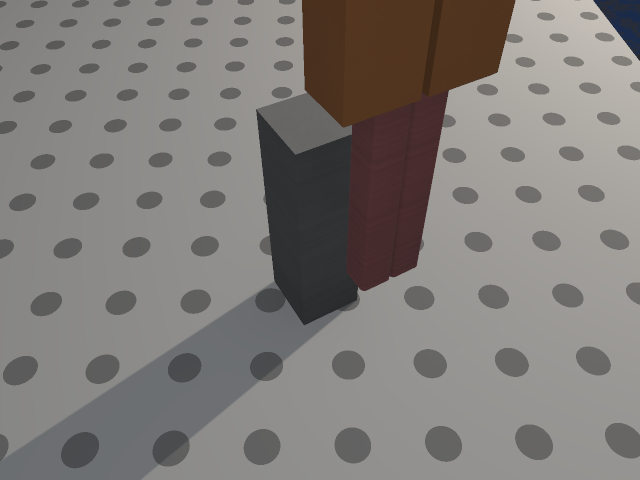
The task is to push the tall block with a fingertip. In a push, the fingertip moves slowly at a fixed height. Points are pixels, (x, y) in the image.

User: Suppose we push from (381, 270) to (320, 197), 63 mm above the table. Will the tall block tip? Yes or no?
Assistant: Yes
